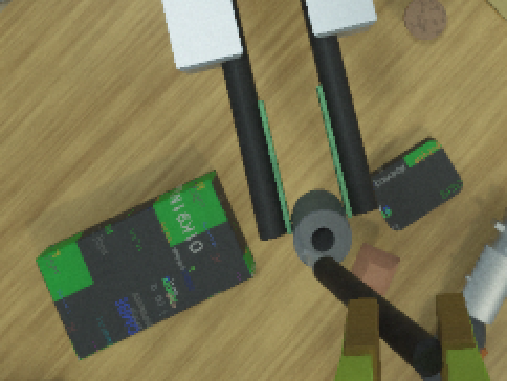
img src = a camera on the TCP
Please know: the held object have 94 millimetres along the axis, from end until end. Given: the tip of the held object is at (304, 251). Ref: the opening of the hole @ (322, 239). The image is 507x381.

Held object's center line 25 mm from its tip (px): (327, 271)
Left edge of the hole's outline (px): (311, 240)

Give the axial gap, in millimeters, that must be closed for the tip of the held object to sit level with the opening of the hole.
Hard to tell from nearly end-on: about 0 to 20 mm. A side view would help.
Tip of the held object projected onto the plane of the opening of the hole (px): (304, 250)
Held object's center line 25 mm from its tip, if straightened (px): (307, 280)

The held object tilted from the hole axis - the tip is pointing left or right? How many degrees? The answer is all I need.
10.7° left

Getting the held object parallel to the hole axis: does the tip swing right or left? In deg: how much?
10.7° right

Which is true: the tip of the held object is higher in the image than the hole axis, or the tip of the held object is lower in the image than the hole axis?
Lower

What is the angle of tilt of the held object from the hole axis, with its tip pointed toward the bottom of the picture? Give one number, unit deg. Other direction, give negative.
3.9

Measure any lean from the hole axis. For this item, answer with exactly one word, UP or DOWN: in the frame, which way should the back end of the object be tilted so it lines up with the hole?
DOWN
